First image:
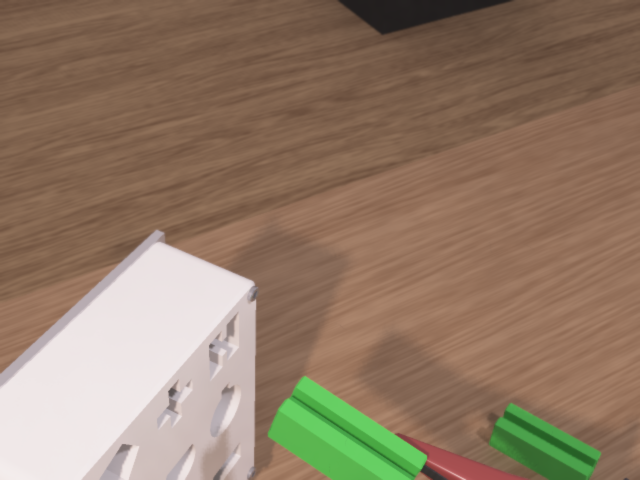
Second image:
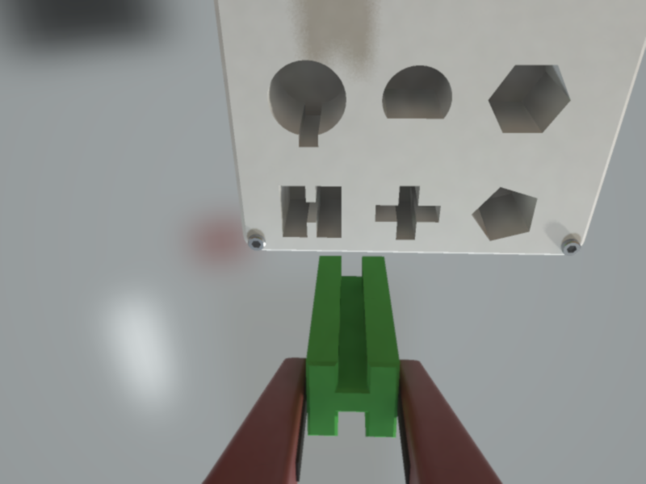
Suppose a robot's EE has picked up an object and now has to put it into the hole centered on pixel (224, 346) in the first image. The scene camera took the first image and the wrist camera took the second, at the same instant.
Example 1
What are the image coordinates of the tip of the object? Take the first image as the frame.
(284, 405)

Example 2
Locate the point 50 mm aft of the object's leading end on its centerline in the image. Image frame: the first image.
(392, 476)

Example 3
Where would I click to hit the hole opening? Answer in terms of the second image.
(311, 212)

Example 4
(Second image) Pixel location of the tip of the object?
(351, 283)

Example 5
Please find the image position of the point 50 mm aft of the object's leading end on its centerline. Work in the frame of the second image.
(352, 381)

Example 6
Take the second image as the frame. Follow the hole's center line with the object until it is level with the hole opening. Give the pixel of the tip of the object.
(352, 217)

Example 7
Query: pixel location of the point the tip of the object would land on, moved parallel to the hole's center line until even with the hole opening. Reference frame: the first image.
(203, 367)

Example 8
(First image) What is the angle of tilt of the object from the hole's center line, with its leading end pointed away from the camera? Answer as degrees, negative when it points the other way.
-11

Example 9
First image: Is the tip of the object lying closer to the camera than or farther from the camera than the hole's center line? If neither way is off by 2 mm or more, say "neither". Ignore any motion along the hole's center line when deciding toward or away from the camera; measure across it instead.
Closer

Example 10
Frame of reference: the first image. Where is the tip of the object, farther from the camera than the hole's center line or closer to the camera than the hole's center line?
Closer

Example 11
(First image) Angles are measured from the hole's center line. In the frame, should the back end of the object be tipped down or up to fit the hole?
up

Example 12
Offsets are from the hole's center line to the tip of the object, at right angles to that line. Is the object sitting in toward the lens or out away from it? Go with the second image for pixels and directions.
out

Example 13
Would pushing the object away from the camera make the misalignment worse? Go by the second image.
Yes
